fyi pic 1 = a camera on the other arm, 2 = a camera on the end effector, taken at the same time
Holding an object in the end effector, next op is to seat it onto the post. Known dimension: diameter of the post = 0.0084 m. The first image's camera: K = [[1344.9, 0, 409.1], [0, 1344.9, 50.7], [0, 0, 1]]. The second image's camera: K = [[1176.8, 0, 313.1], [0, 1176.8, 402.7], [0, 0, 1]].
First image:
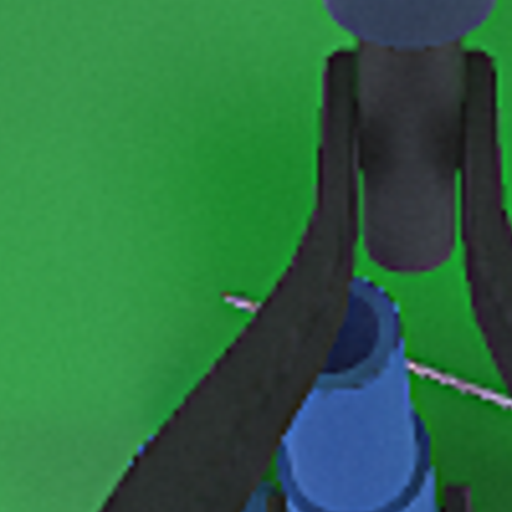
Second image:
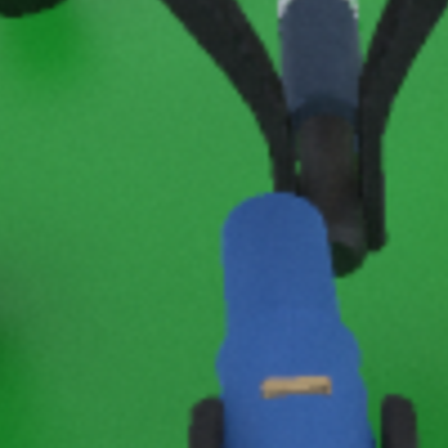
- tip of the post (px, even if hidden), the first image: (409, 247)
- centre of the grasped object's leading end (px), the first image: (330, 330)
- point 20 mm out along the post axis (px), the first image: (409, 374)
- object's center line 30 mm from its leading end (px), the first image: (361, 492)
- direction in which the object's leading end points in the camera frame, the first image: [-0.06, -0.70, -0.71]
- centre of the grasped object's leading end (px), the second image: (273, 234)
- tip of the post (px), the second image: (334, 259)
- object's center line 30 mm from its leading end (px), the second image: (294, 417)
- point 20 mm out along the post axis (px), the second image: (341, 367)
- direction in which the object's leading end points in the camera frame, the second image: [-0.09, -0.71, 0.69]
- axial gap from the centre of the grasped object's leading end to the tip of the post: 3 mm
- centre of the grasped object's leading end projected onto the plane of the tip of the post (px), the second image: (273, 218)
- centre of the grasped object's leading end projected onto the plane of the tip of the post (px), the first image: (329, 308)
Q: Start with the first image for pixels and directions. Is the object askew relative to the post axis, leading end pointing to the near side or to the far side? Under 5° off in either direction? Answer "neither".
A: neither
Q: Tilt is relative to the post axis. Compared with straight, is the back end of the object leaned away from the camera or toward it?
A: Away from the camera
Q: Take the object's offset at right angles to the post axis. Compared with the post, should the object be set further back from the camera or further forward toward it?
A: Further back
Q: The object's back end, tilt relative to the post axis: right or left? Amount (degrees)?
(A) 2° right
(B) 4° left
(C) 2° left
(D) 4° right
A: D
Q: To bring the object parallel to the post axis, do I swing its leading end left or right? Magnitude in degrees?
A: right, 4°
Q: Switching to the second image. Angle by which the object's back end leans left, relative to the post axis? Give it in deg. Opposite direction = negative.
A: -4
